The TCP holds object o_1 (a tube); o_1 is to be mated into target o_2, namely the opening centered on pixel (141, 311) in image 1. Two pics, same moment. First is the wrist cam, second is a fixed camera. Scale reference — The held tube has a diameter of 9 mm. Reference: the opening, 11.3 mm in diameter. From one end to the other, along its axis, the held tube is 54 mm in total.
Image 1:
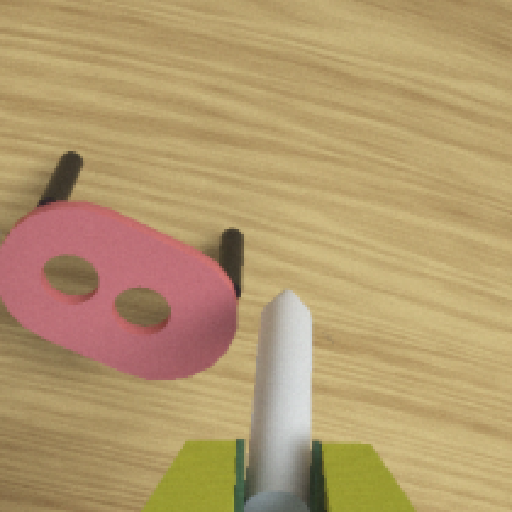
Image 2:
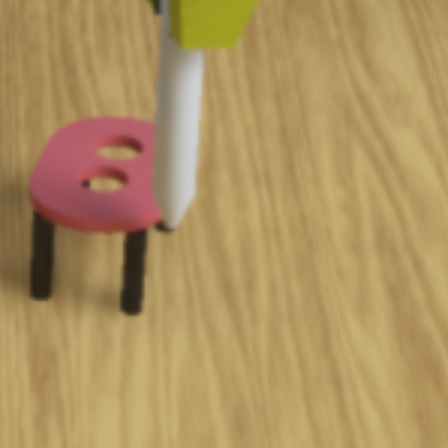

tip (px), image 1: (286, 294)
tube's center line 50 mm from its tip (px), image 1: (277, 493)
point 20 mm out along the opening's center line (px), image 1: (127, 377)
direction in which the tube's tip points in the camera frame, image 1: [0.09, -0.71, 0.70]
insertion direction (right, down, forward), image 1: [0.05, -0.71, 0.70]
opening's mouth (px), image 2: (103, 178)
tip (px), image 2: (170, 225)
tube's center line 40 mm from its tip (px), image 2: (180, 53)
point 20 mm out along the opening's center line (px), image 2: (107, 97)
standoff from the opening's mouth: 2.9 mm
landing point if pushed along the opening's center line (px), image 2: (170, 237)
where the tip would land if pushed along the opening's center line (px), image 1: (286, 285)
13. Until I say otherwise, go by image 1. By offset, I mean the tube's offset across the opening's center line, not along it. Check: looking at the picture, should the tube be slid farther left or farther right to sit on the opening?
Farther left
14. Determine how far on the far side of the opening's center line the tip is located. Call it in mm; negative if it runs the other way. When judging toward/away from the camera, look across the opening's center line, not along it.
-8.9
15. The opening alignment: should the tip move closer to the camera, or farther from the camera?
farther
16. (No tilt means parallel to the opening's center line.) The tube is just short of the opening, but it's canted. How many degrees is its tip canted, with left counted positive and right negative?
-2°
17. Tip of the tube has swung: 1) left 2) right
2
